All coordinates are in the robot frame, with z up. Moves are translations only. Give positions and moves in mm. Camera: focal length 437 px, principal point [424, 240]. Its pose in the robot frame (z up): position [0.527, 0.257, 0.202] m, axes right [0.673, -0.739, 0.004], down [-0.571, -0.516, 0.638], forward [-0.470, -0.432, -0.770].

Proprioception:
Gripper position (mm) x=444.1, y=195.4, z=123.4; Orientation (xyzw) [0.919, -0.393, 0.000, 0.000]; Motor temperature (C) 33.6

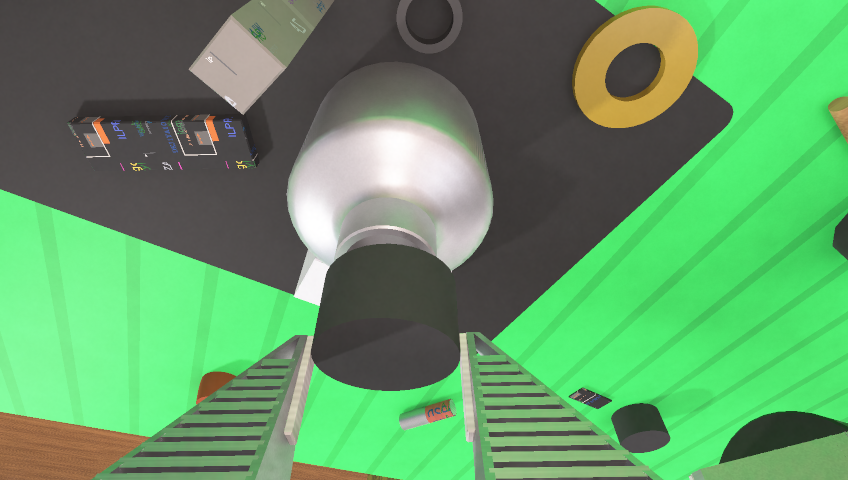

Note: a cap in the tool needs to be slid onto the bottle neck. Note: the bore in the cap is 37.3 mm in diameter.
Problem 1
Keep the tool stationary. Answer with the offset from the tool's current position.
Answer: x=0.0, y=0.0, z=0.0
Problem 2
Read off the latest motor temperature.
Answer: 33.6 C
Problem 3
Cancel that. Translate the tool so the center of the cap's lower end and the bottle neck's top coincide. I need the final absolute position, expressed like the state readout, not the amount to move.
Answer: x=437.7, y=193.4, z=107.9
